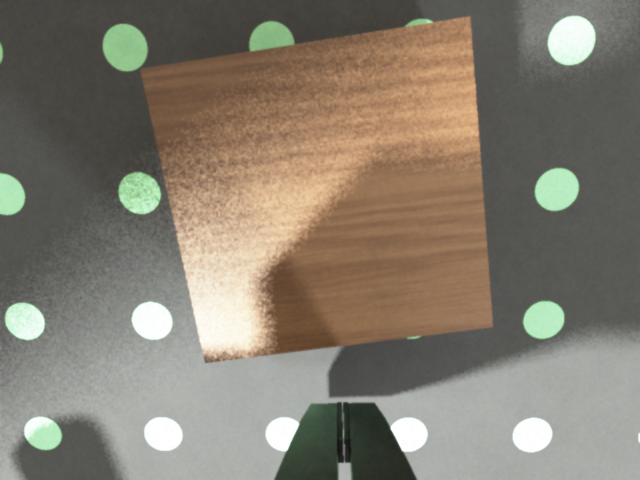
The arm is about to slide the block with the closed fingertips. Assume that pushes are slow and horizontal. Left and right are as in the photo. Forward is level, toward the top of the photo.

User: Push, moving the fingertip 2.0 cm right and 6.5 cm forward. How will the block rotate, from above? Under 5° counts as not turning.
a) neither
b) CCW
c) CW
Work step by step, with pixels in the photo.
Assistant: The push goes from [342, 413] to [432, 168].
In the photo, it goes mostly up.
The center of mass is at [327, 190]. Projected to the push's height, it's at [327, 184].
The push's line passes right of the center of mass.
Pushing up, right of the center of mass, turns it counterclockwise.
Answer: b
